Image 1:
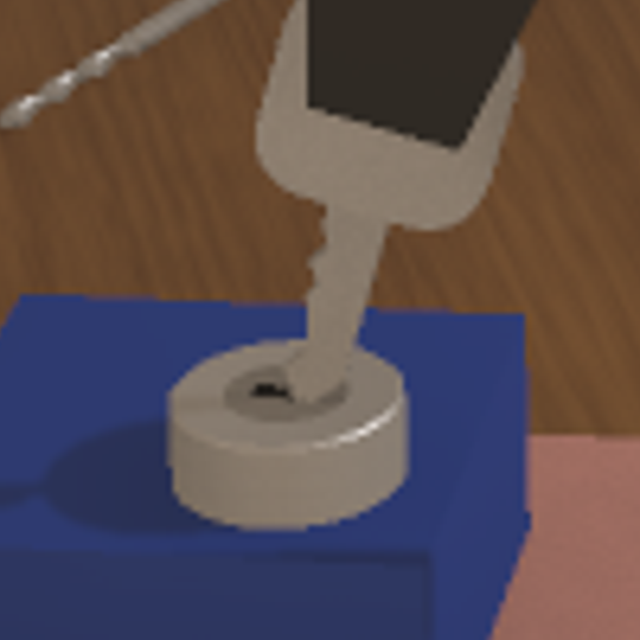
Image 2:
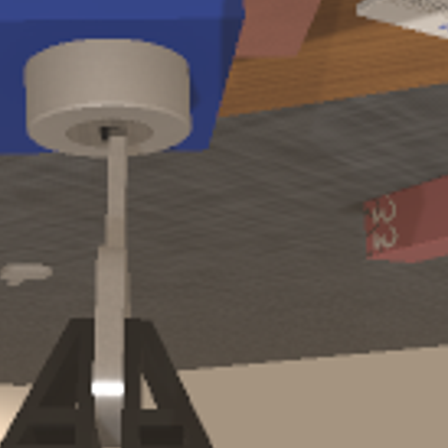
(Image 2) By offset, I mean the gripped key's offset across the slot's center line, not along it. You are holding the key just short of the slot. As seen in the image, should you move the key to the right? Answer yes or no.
No
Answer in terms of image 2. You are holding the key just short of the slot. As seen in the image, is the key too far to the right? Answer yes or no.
Yes
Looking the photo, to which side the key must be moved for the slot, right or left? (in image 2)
Left
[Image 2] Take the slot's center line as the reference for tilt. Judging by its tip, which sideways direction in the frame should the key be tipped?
Left
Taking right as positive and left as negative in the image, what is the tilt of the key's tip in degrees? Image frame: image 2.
3°
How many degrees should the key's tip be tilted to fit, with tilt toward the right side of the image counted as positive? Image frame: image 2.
-3°
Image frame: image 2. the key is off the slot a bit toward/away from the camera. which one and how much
toward, 2 mm
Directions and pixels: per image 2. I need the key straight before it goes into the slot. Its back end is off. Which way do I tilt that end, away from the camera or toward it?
Away from the camera.
